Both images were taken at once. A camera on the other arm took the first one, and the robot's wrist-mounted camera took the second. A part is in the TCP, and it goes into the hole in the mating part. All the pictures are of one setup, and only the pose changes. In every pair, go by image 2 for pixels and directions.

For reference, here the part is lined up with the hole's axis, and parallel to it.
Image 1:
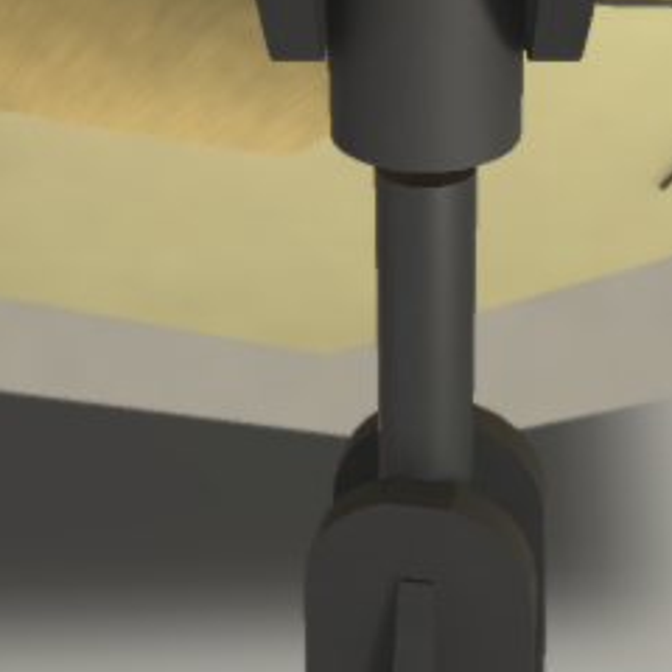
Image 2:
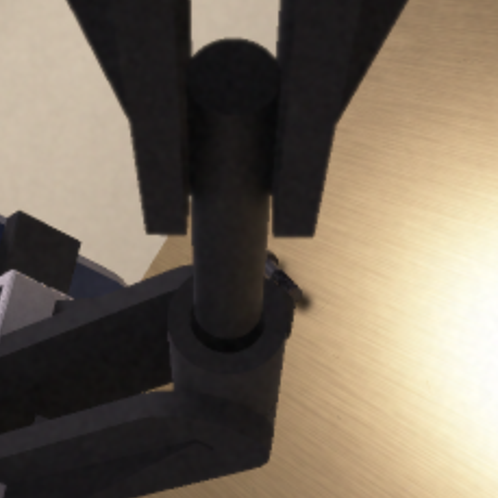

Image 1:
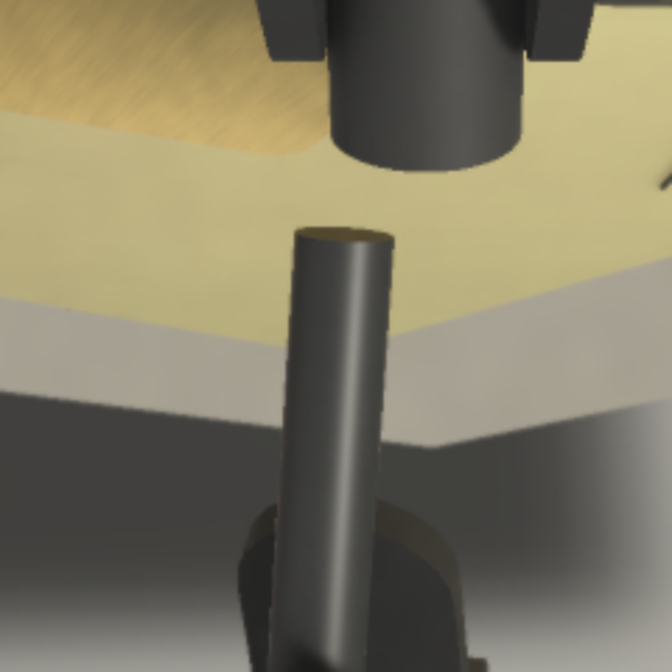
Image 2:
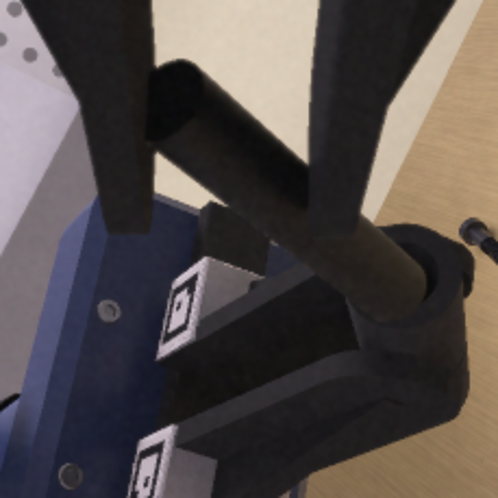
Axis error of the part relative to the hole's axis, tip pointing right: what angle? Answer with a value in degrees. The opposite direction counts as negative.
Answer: 21

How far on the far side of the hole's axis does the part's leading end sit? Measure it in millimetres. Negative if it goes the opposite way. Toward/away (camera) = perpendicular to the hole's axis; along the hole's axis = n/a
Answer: -6.8
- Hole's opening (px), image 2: [401, 275]

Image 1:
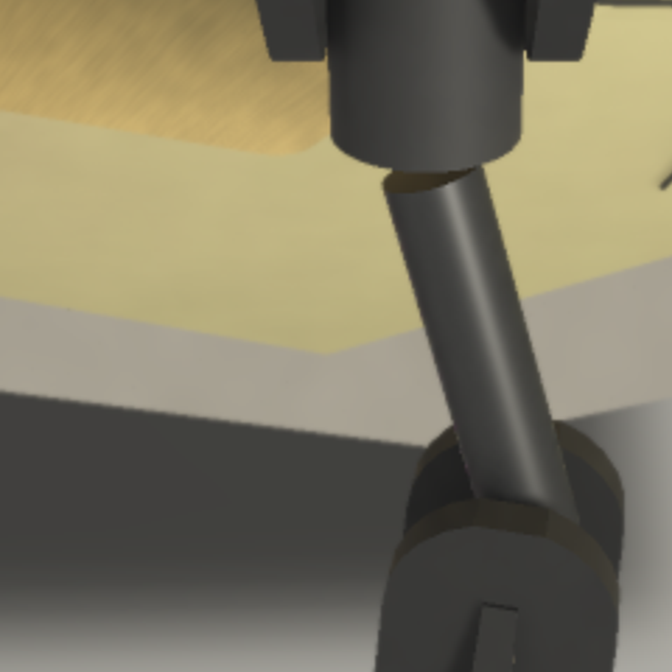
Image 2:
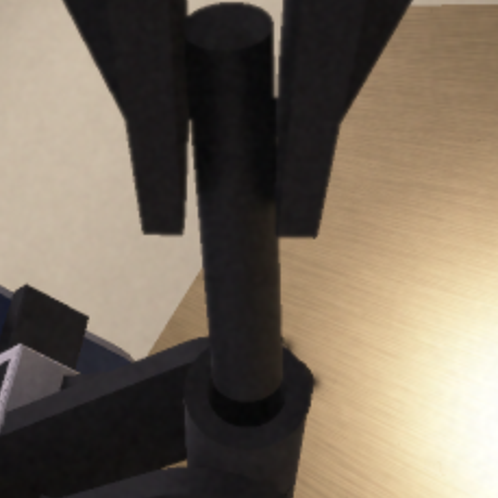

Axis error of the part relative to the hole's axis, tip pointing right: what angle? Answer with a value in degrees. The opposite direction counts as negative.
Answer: 4

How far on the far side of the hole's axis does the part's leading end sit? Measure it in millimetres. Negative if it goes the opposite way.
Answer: 0.4

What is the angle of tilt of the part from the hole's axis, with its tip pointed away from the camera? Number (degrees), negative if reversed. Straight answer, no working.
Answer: -16
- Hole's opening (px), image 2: [246, 391]
